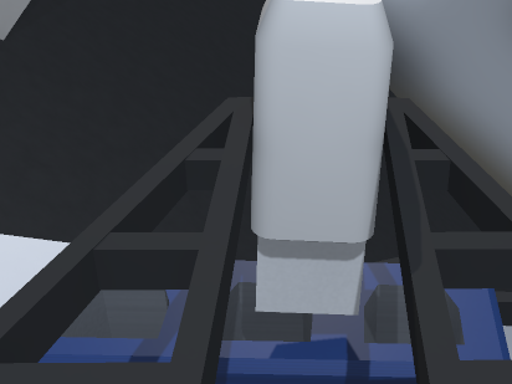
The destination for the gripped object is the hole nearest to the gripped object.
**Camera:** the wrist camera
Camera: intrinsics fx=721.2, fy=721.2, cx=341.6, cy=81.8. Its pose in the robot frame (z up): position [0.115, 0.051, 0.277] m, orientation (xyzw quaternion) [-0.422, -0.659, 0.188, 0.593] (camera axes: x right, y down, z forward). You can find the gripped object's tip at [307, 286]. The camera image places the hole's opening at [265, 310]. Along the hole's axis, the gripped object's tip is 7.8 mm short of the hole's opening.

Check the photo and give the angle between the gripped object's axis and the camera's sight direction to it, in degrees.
51.1
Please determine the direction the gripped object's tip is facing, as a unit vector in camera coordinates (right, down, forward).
[-0.07, 0.92, 0.39]
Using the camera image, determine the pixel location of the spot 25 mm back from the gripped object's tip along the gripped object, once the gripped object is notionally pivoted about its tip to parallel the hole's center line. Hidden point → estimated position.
[304, 168]
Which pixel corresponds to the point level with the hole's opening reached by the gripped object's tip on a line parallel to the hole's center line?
[308, 319]
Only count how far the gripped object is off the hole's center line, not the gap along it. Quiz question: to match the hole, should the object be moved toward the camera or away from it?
Away from it
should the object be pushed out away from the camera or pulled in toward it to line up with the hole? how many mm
pushed out away from the camera, 3.0 mm
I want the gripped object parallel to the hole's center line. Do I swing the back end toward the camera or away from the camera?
Toward
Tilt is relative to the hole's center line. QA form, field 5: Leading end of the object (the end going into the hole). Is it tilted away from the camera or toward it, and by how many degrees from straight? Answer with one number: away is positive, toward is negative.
-3.3°
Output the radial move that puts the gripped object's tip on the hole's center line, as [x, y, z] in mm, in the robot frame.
[-2.7, -6.4, -4.8]
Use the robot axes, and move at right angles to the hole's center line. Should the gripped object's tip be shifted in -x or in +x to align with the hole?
-x
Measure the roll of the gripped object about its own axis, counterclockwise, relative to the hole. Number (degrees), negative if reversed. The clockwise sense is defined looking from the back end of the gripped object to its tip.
2.8
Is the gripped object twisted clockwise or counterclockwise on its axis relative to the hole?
Counterclockwise
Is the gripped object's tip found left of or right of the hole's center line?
Right
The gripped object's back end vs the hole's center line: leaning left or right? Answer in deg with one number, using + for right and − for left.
4.4
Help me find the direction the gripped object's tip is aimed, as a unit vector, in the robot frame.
[-0.06, 0.57, -0.82]
